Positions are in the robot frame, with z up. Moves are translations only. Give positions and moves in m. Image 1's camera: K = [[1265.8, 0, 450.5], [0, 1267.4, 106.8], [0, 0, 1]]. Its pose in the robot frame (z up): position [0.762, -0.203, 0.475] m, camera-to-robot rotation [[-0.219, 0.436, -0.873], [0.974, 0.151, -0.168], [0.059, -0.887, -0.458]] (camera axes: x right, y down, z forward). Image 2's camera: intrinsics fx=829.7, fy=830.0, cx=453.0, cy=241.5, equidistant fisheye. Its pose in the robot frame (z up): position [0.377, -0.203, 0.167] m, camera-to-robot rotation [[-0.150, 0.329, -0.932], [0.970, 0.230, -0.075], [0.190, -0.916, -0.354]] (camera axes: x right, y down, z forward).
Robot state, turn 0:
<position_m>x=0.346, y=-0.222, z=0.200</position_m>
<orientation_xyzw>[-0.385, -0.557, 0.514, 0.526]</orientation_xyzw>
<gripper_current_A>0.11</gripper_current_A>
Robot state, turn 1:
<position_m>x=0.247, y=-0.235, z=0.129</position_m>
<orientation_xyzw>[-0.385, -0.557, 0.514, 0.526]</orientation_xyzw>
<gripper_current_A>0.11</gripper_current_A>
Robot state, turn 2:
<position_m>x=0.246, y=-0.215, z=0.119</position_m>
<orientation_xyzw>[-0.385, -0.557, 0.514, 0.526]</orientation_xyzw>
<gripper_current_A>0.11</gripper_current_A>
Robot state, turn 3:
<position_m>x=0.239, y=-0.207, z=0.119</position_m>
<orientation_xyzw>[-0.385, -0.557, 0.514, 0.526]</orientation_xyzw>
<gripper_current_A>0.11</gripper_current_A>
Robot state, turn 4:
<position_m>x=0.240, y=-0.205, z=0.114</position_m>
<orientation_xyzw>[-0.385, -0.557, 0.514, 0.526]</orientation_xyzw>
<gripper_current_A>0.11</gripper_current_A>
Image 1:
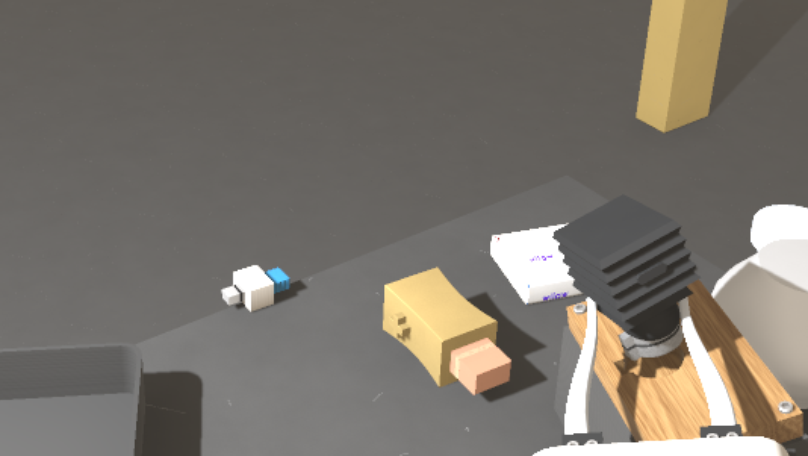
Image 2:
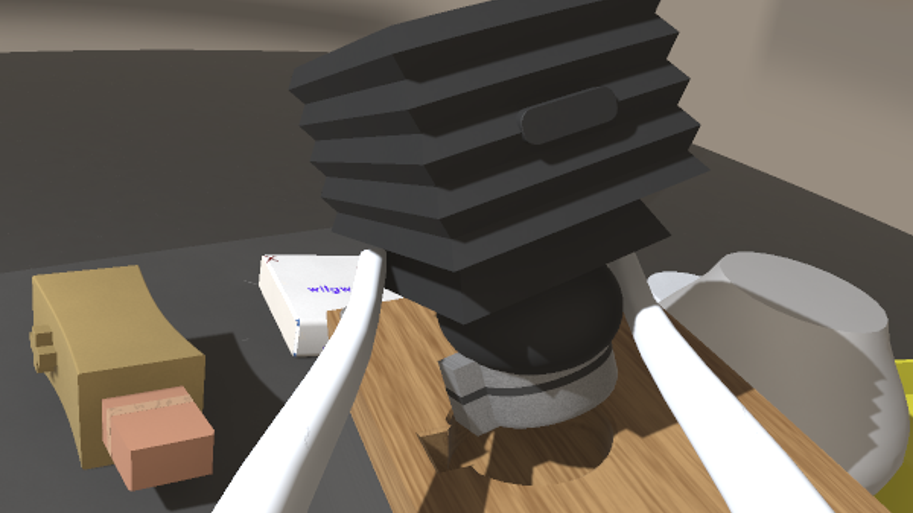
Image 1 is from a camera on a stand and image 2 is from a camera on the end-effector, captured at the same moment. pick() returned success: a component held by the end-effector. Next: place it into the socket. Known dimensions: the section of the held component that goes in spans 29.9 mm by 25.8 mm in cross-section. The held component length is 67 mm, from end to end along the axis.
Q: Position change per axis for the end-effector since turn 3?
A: x=0.001, y=0.002, z=-0.005

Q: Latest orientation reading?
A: [-0.385, -0.557, 0.514, 0.526]

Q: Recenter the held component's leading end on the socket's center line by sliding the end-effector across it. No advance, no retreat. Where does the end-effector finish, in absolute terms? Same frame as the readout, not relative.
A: x=0.245, y=-0.207, z=0.113
